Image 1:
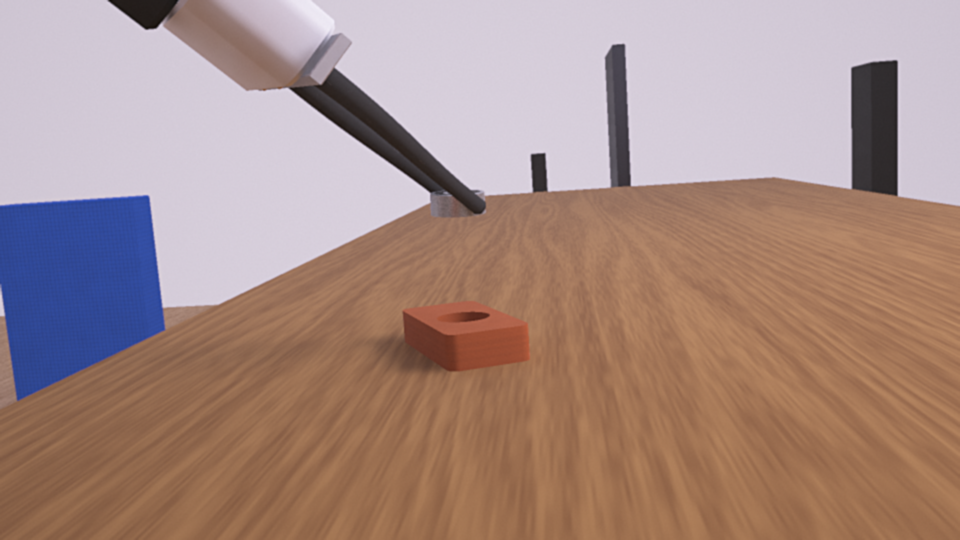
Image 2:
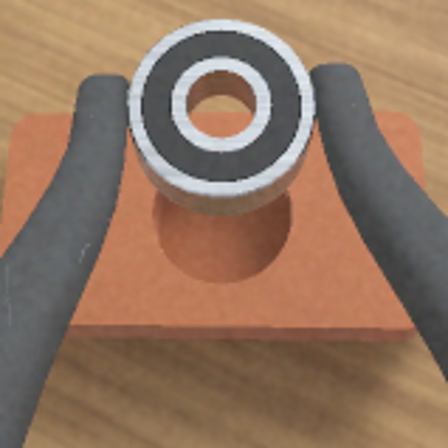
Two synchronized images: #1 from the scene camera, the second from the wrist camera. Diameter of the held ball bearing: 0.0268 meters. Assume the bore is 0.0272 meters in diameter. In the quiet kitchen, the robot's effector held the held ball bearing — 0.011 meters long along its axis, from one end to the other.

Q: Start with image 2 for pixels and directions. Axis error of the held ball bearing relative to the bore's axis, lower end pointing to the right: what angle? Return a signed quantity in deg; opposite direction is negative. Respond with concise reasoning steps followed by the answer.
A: Lower end at [221, 127]
10 mm back along its center line: [221, 104]
If it were straight, that would be at [216, 105]
The difference has a component of 4.6 px to the right
At about 7.05 px/mm, that's 4.6 / 7.05 = 0.7 mm
Its rear end leans asin(0.7 / 10) = 4° that way, so its lower end points to the left
So: -4
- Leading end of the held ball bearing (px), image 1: [458, 213]
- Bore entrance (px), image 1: [463, 316]
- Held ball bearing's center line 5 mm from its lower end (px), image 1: [457, 203]
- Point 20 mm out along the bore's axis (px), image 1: [460, 277]
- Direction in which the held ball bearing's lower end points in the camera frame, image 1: [0.04, 0.98, 0.20]
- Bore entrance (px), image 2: [221, 212]
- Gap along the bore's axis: 52.2 mm
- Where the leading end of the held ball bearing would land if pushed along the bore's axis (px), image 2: [238, 212]
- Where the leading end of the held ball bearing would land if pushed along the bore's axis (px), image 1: [465, 317]
